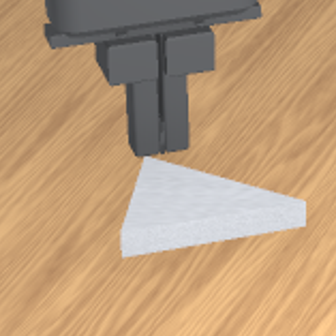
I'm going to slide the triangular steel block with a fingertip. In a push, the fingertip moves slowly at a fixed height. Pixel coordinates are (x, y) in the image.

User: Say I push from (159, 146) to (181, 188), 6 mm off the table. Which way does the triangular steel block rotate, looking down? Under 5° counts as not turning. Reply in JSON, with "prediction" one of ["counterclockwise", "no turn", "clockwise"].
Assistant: {"prediction": "counterclockwise"}
